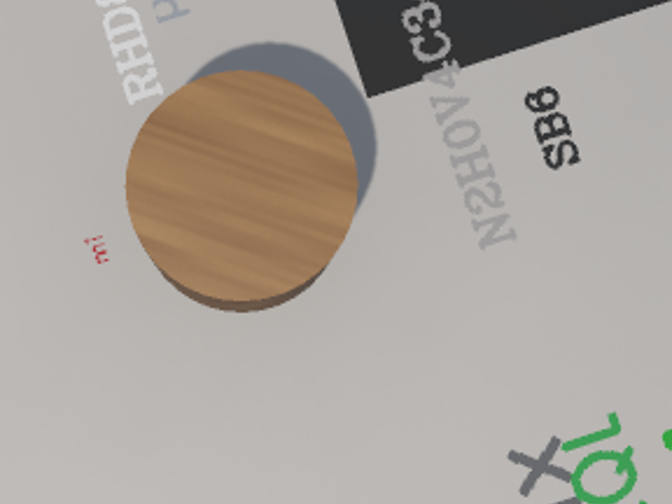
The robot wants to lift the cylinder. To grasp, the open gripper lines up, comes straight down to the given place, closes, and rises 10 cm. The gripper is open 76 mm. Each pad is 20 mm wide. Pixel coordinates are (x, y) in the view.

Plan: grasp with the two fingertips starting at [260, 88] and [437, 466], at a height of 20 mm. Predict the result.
A finger hits the cylinder on the way in.
